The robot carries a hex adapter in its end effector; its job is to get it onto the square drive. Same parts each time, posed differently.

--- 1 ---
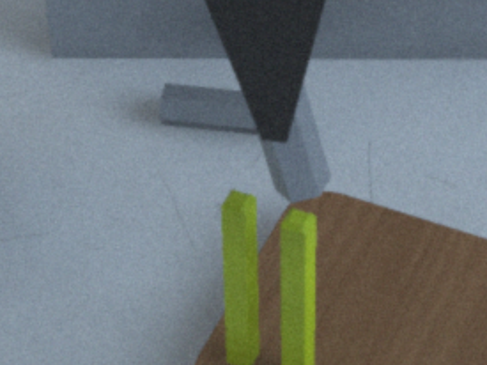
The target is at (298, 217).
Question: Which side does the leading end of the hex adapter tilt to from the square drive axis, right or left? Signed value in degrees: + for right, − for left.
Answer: 13
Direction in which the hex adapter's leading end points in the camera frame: [0.24, 0.82, 0.52]

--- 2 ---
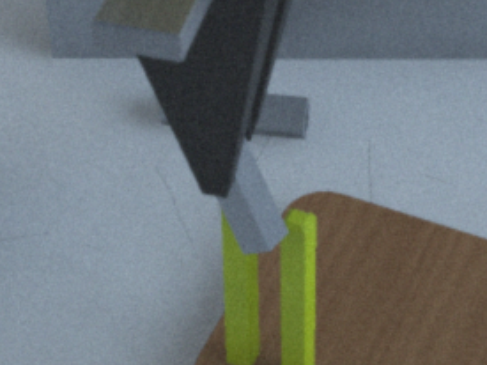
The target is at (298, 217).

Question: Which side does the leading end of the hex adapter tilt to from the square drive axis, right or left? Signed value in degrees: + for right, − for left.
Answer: 19
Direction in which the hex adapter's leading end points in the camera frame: [0.34, 0.81, 0.48]

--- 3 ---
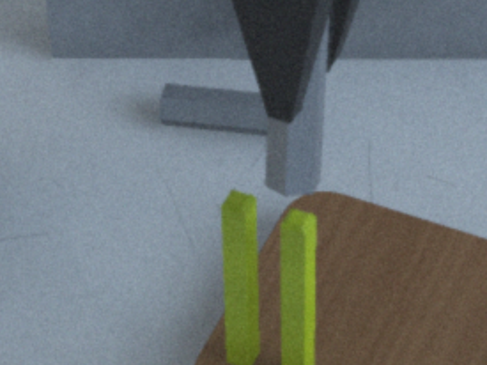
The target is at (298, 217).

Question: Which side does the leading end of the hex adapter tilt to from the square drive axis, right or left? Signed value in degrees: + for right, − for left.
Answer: -3
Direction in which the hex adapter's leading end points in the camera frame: [-0.04, 0.94, 0.34]

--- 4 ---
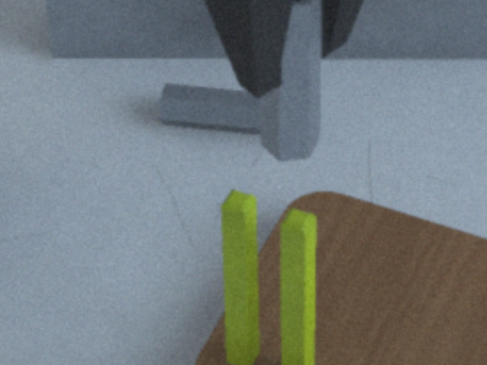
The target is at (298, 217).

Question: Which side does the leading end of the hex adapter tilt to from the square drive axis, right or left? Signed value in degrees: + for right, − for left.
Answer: 0
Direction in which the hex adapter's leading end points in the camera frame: [0.01, 0.78, 0.62]

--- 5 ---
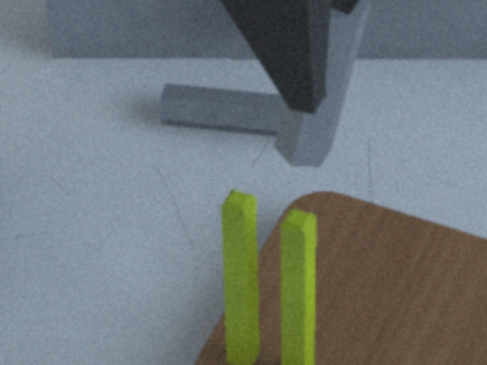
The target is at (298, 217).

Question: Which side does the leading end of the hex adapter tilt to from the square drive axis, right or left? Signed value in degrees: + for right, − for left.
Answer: -10
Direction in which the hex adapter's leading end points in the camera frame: [-0.16, 0.76, 0.63]

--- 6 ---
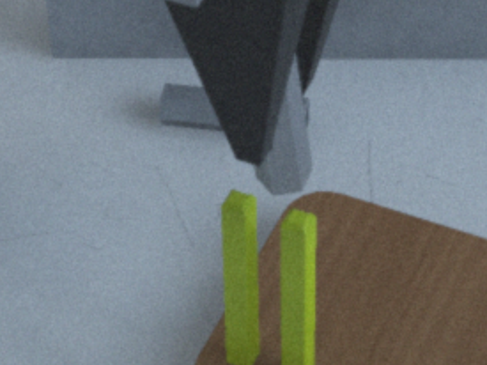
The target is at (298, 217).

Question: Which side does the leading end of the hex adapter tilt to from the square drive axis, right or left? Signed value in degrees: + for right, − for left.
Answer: 5
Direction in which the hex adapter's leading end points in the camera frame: [0.11, 0.64, 0.76]

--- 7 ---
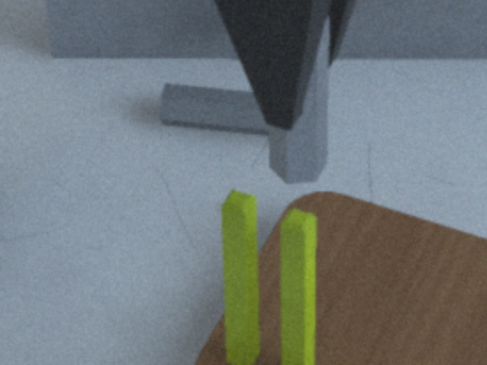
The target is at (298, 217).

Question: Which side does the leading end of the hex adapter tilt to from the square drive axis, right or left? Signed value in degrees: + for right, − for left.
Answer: 0
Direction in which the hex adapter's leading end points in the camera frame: [0.01, 0.78, 0.62]

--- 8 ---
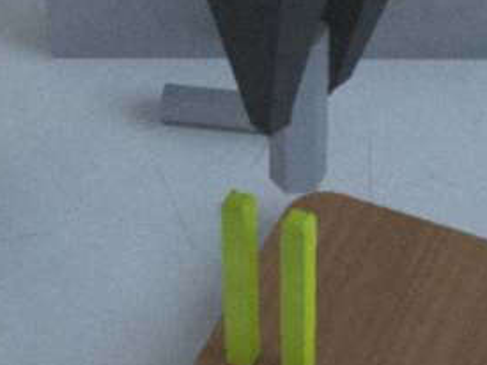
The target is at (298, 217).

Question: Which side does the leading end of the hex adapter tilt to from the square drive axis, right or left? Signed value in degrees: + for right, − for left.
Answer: 0
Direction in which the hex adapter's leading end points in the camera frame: [0.01, 0.78, 0.62]
